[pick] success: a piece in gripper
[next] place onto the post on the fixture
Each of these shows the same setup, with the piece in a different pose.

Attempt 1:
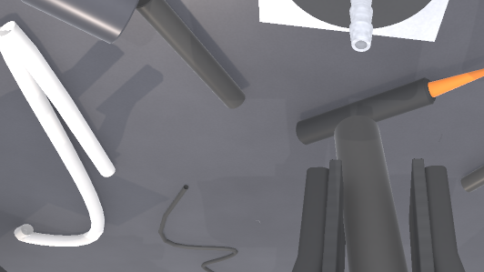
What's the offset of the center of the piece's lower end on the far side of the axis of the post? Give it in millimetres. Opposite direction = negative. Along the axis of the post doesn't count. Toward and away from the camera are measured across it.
-3.5
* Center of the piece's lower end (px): (356, 132)
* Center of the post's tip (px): (361, 45)

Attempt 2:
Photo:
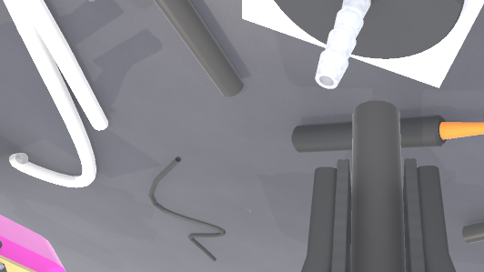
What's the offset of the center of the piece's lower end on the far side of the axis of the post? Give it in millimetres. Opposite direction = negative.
2.6
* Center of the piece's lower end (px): (376, 113)
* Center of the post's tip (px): (326, 81)

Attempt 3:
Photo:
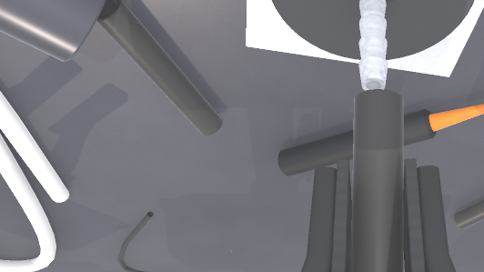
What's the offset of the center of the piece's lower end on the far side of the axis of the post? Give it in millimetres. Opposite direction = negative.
-1.1
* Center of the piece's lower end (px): (378, 97)
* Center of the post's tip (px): (373, 85)

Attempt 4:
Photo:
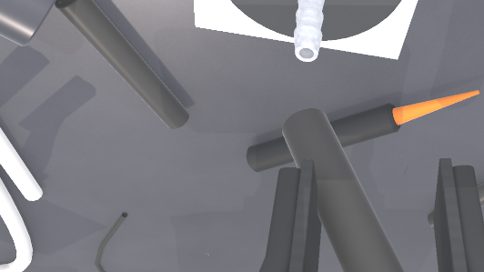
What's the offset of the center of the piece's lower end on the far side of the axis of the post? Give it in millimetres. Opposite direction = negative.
6.7
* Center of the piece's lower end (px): (304, 124)
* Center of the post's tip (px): (306, 53)

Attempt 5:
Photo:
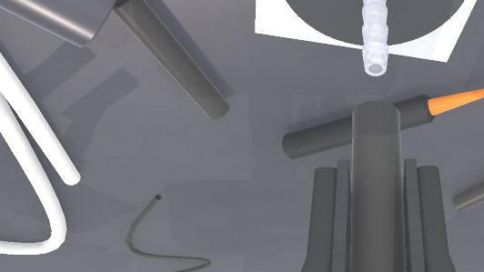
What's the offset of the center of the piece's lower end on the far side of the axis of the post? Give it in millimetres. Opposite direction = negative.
0.0
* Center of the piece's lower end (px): (376, 113)
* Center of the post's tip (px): (375, 68)

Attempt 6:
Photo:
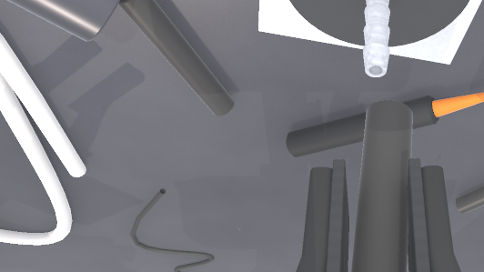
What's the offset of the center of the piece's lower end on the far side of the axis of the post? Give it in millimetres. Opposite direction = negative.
-0.1
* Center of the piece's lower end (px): (389, 113)
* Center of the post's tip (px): (375, 70)

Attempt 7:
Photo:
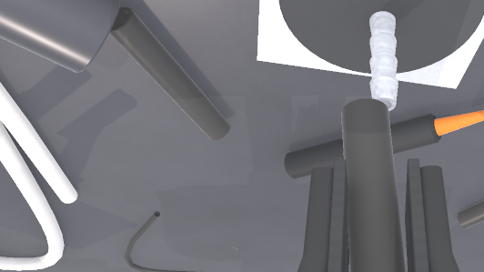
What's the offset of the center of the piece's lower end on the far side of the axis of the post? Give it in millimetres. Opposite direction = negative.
-0.1
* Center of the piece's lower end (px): (364, 111)
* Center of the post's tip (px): (384, 104)

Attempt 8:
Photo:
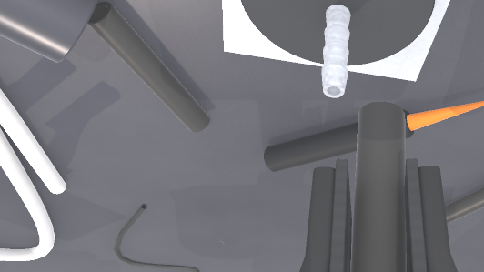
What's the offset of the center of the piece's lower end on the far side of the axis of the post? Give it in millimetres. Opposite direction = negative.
-3.5
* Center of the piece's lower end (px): (381, 115)
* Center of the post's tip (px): (333, 91)
